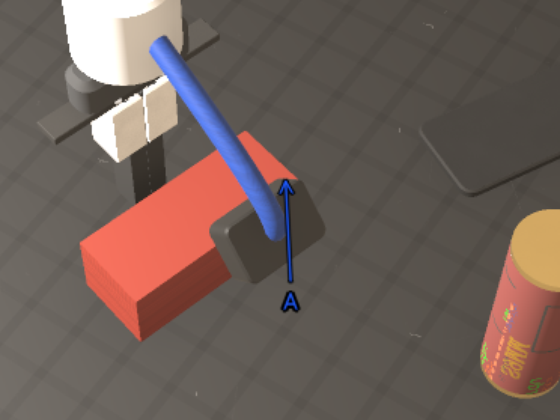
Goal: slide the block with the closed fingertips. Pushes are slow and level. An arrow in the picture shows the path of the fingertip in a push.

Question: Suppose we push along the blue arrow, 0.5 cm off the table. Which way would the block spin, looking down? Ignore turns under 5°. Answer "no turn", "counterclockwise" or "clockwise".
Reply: counterclockwise
